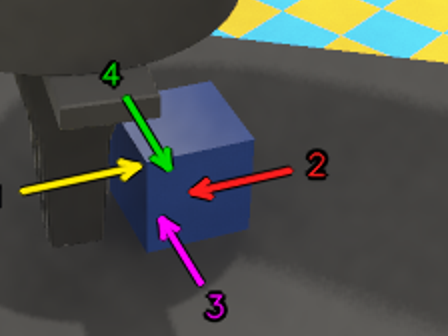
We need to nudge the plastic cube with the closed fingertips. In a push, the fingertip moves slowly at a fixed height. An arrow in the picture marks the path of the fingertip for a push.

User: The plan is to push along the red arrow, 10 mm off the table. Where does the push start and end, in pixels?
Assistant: From (289, 170) to (193, 192)

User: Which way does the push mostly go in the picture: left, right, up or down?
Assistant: left

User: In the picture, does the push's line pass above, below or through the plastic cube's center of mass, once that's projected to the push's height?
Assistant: Below it

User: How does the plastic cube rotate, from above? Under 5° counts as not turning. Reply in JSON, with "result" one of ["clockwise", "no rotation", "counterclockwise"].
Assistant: {"result": "clockwise"}
